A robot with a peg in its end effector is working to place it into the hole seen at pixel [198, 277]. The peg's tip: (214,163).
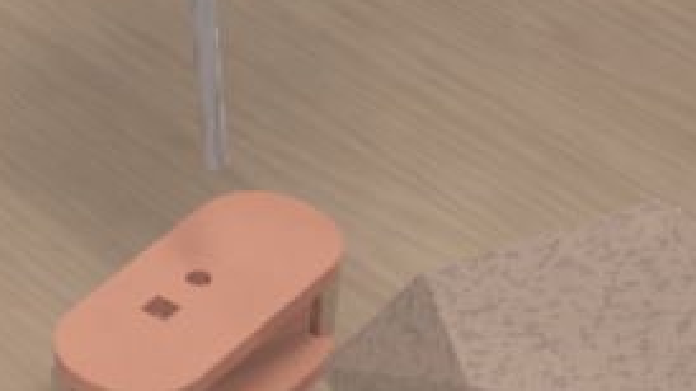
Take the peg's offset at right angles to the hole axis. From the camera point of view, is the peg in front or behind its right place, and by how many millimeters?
In front, 5 mm
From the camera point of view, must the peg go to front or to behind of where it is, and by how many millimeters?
To behind, 5 mm
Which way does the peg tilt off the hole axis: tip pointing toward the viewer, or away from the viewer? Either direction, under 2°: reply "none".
toward
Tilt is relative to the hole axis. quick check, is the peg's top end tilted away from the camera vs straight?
yes
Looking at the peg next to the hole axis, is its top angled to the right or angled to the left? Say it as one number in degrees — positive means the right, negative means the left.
-7
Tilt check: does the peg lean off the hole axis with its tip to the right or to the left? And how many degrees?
right, 7°
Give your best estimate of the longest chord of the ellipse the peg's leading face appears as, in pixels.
25 px
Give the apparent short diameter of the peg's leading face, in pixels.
13 px
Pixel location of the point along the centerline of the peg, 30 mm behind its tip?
(204,22)
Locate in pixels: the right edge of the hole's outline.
(211,278)
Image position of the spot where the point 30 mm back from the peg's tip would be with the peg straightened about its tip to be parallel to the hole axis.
(223,31)
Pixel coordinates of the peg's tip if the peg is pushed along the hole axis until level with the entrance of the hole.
(206,295)
